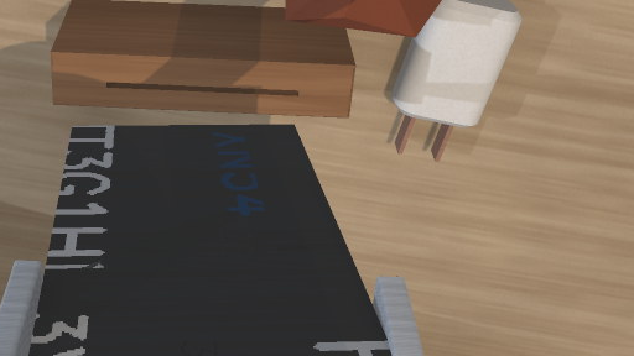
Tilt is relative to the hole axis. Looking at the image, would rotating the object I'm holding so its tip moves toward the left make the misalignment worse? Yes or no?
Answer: Yes
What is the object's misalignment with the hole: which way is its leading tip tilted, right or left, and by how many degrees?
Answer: Left, 5 degrees
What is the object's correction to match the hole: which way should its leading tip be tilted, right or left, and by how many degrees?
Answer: Right, 5 degrees
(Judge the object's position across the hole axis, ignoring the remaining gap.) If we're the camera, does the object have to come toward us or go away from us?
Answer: away from us
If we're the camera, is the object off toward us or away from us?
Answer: toward us
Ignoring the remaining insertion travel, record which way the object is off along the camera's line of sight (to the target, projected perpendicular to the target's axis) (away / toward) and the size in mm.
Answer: Toward, 10.0 mm
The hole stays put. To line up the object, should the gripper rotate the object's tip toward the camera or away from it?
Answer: Rotate the tip 10° toward the camera.
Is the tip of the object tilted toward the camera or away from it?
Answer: away
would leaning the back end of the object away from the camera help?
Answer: yes
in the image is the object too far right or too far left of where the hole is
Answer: too far left
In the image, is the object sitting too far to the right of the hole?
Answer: No
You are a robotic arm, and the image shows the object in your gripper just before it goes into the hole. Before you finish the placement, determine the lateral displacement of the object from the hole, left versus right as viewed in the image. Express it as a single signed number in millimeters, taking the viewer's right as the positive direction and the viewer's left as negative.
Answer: -4.0 mm
